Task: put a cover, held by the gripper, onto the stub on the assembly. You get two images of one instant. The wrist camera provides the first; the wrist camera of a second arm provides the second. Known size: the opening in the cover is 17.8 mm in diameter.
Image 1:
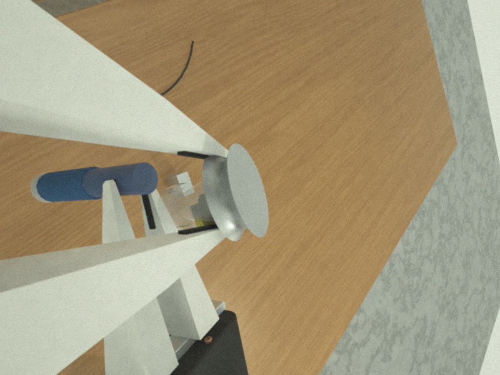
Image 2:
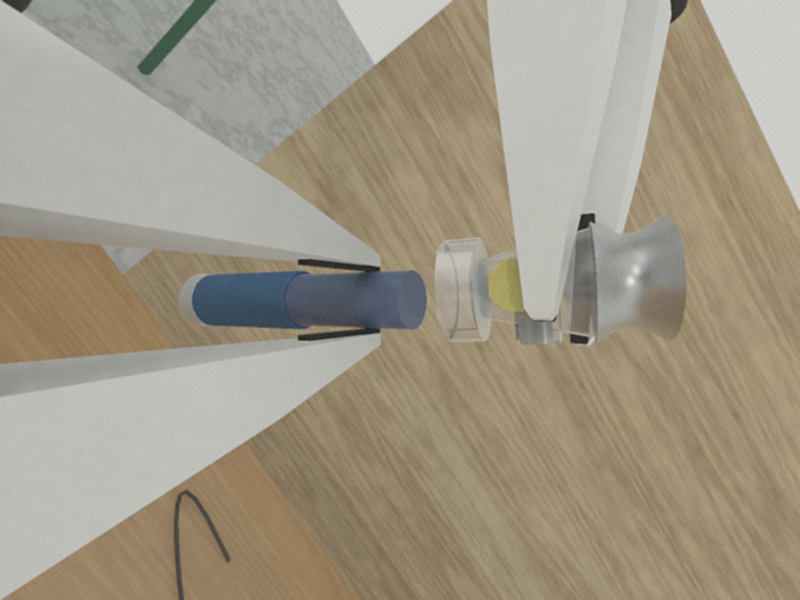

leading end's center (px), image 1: (176, 209)
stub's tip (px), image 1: (146, 178)
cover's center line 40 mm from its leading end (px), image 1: (242, 191)
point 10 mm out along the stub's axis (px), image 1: (160, 176)
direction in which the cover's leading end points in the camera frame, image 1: [-0.82, 0.22, 0.53]
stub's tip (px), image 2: (413, 299)
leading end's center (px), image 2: (447, 291)
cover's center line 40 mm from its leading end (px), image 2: (644, 279)
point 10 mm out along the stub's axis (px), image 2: (445, 299)
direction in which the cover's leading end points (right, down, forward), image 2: [-0.94, 0.05, 0.35]
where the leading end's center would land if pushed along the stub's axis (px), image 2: (381, 292)
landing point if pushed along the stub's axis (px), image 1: (149, 209)

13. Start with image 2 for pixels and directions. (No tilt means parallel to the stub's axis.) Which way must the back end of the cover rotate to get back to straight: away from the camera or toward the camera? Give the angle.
Toward the camera, 10°

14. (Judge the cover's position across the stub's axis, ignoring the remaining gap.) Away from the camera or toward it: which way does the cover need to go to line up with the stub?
away

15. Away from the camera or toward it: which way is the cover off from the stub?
toward

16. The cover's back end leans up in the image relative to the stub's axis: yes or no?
yes

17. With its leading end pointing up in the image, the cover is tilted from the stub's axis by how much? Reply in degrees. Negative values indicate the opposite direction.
-3

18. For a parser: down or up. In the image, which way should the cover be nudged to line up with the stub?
down

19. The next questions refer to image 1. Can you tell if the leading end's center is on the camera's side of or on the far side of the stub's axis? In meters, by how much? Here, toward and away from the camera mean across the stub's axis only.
far side, 0.001 m

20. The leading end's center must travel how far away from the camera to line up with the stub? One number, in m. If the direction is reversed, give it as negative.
-0.001

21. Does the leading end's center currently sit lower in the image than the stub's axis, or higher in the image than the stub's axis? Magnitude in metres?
lower, 0.016 m

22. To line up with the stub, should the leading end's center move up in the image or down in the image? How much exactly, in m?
up, 0.016 m

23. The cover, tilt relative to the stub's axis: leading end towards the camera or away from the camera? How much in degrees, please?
away, 5°
